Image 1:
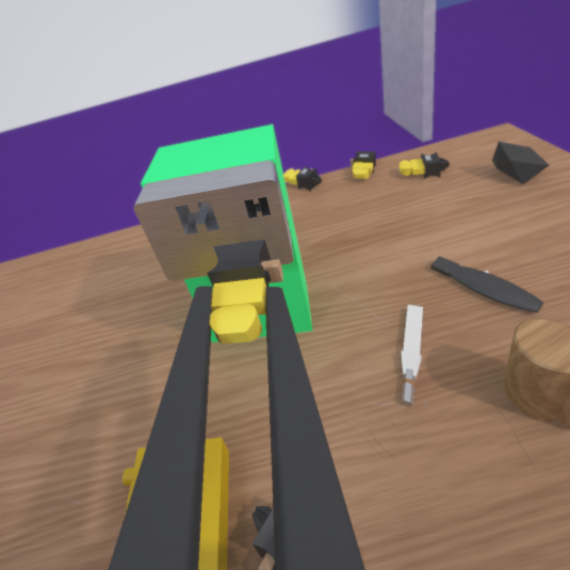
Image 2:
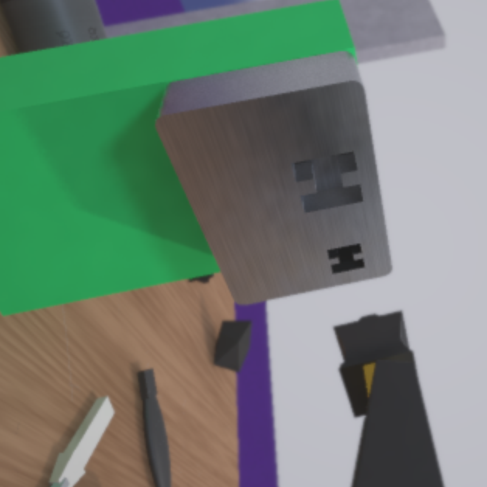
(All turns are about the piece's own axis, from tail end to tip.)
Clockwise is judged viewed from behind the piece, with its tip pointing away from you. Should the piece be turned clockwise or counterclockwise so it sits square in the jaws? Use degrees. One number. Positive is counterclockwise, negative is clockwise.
-16
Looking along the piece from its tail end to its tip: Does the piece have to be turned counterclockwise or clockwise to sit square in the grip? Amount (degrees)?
16° clockwise
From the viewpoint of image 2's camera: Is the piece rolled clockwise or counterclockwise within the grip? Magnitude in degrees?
16° counterclockwise
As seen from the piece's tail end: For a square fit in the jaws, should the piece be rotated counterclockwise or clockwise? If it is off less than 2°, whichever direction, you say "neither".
clockwise
